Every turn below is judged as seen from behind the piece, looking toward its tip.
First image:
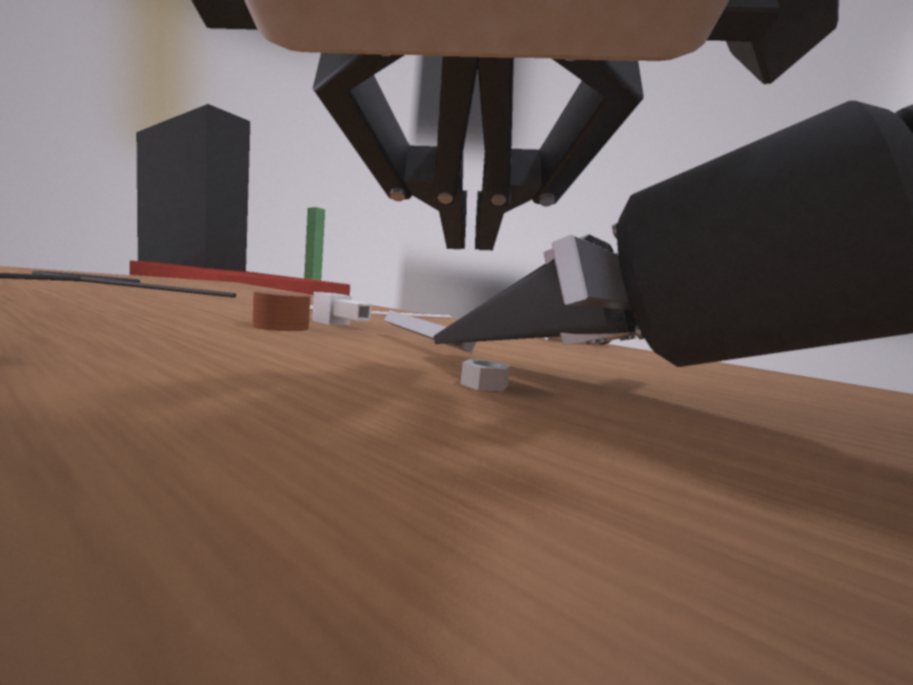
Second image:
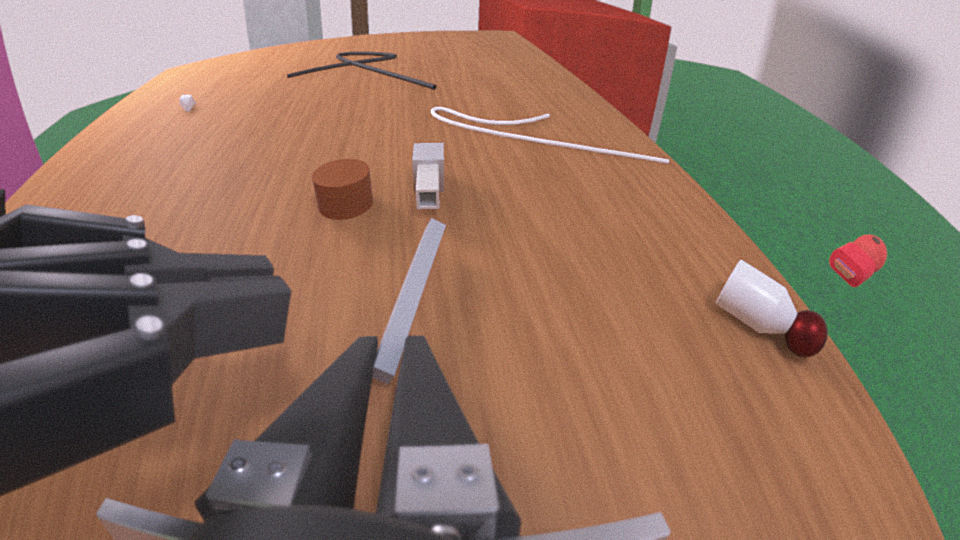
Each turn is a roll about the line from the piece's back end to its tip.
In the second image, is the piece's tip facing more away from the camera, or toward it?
Away
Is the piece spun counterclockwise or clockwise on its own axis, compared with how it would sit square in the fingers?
Clockwise
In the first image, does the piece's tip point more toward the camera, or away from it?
Away
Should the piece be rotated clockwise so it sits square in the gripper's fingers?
No
